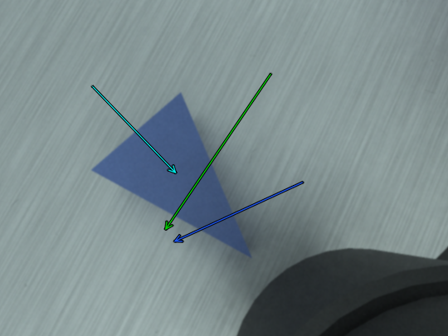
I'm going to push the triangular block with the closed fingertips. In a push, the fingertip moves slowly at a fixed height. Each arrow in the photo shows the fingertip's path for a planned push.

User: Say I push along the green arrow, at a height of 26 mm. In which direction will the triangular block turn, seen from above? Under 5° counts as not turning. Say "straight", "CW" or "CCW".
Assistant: CW
